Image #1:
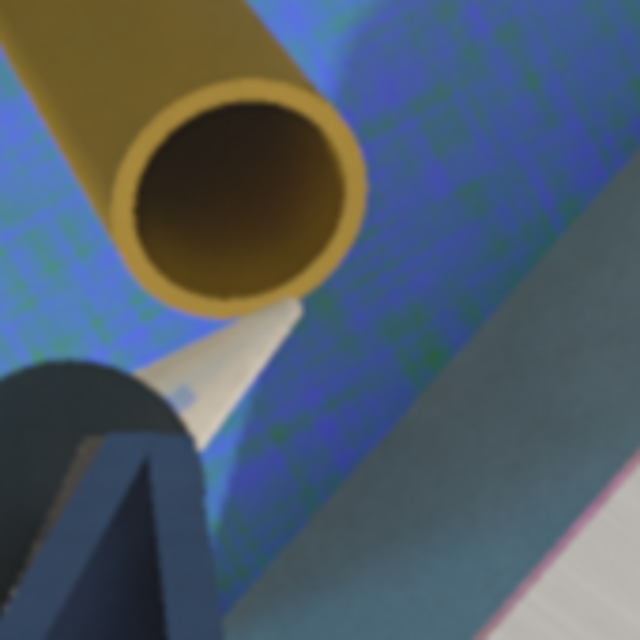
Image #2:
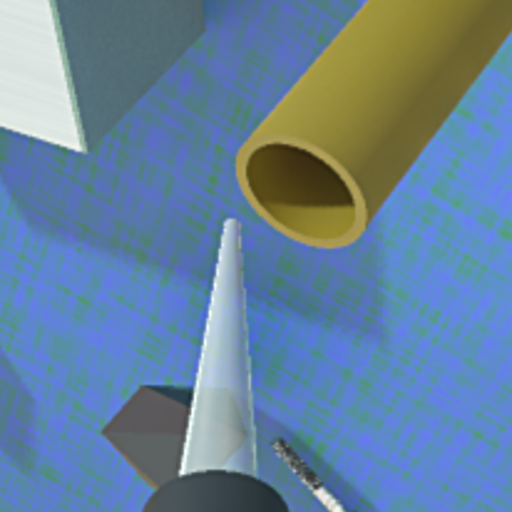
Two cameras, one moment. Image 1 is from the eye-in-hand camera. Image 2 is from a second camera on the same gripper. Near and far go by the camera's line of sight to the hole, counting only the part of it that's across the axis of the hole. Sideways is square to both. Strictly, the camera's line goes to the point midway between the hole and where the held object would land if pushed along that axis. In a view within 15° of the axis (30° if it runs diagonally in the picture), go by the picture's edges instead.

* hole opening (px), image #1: x=241, y=200
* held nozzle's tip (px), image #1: x=288, y=309
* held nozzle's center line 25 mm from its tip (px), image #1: x=192, y=389
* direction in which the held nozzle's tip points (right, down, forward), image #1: [0.00, -0.08, 1.00]
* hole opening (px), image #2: x=300, y=192
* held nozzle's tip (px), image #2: x=232, y=224
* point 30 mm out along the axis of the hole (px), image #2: x=165, y=361
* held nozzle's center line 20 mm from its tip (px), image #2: x=226, y=331
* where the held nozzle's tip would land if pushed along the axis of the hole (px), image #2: x=276, y=170
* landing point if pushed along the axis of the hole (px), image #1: x=249, y=251

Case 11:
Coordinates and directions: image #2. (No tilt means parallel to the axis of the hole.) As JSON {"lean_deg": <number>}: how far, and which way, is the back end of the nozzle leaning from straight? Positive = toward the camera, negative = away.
{"lean_deg": 23}

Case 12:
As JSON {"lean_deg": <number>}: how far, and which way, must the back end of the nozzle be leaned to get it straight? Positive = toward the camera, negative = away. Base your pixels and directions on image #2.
{"lean_deg": -23}

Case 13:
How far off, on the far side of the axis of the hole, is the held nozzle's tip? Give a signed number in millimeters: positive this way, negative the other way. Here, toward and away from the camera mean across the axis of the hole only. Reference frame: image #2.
-0.5

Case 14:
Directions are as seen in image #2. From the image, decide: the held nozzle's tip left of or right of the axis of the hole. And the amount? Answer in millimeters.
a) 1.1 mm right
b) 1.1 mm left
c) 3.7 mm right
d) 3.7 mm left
d

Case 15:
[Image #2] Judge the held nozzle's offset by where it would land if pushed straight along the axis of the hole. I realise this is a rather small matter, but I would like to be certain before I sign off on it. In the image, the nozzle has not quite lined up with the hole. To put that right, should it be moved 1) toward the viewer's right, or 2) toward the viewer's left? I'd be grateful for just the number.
1

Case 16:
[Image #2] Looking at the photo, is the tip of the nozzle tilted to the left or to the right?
To the left.

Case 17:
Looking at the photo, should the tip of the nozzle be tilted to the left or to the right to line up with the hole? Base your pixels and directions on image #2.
To the right.

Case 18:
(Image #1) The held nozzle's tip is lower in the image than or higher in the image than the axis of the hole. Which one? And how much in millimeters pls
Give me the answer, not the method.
3.7 mm lower
